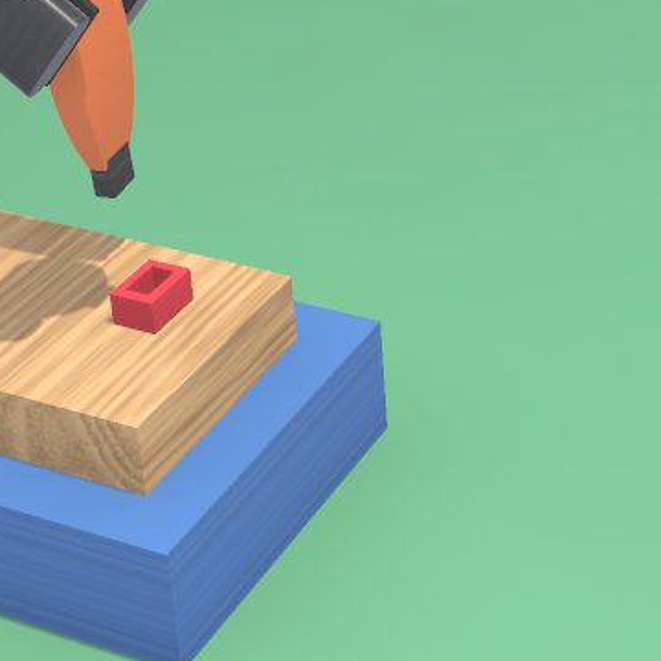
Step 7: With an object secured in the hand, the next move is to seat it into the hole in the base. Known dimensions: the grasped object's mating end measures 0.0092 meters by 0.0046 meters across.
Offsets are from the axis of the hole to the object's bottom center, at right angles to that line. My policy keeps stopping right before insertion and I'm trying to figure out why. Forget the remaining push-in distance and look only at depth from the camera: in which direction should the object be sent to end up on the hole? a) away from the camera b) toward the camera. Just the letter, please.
b

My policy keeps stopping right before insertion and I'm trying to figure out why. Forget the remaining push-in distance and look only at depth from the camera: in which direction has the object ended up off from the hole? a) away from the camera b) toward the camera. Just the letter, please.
a

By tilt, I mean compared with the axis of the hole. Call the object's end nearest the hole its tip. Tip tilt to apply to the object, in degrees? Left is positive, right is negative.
+3°

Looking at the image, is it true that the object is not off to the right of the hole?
Yes
